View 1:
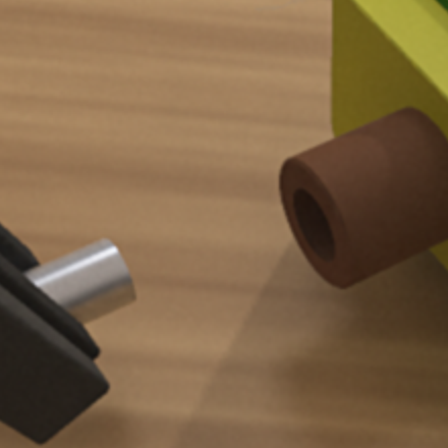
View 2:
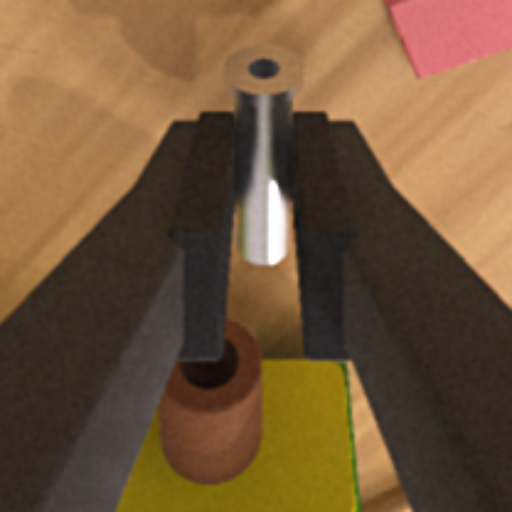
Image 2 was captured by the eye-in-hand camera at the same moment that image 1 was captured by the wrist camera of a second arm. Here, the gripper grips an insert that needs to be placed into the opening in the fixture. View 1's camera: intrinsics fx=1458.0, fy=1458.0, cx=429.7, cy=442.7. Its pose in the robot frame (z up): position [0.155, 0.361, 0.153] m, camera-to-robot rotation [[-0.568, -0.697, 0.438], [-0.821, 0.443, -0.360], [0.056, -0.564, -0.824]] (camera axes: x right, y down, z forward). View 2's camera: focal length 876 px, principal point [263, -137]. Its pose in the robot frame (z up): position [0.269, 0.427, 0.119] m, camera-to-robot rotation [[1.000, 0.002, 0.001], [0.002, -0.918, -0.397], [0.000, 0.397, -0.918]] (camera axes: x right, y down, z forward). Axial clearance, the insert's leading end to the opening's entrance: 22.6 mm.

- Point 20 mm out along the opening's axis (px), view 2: [206, 270]
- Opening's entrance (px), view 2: [209, 361]
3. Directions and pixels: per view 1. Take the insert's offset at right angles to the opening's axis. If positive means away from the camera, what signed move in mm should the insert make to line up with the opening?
-8.0 mm
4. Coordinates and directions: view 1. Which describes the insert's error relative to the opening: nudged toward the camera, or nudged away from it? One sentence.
It's nudged away from the camera.
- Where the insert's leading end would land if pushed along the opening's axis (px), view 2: [262, 343]
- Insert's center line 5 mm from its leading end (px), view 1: [81, 286]
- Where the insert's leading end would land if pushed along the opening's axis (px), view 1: [277, 199]
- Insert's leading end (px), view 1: [119, 270]
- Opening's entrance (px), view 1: [313, 225]
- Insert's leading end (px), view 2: [262, 242]
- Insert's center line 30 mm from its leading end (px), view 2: [263, 85]
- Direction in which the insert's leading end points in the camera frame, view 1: [0.82, -0.44, 0.36]
